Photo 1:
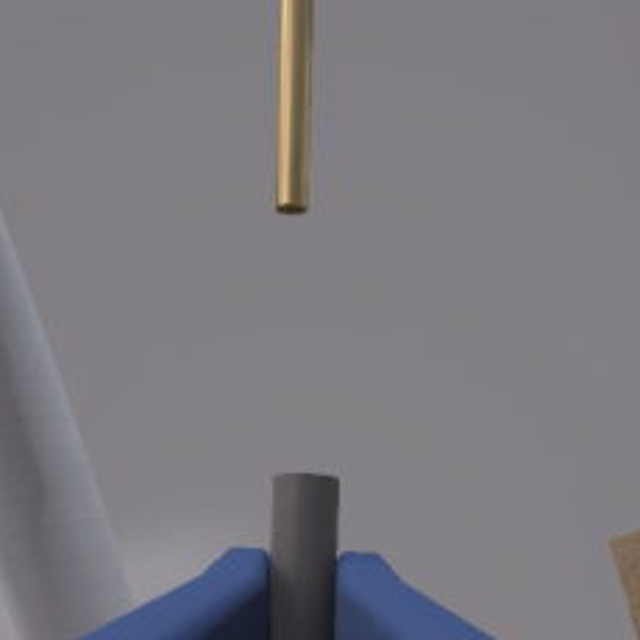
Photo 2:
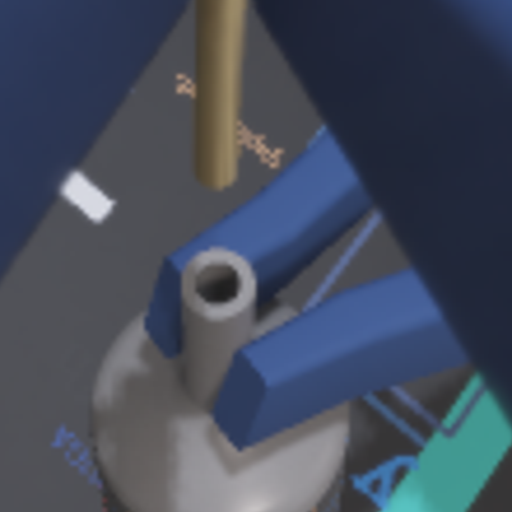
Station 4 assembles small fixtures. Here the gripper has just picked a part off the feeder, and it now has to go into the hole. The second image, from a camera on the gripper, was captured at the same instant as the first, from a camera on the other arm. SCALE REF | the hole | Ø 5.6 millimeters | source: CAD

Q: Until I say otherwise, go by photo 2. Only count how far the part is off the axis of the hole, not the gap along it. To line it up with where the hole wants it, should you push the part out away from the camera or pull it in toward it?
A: Push out
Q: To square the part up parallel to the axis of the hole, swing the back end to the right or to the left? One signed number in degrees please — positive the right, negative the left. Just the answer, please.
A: -1.2
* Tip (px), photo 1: [291, 209]
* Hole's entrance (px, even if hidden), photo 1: [306, 478]
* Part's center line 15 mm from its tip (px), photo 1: [294, 99]
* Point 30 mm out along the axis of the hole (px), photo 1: [314, 255]
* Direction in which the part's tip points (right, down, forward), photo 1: [-0.02, 1.00, 0.00]
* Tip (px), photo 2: [215, 168]
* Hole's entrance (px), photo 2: [217, 283]
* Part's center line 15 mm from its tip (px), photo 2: [217, 95]
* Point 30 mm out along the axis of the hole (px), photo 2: [215, 165]
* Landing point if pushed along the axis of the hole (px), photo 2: [218, 316]
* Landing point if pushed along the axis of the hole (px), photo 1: [281, 479]
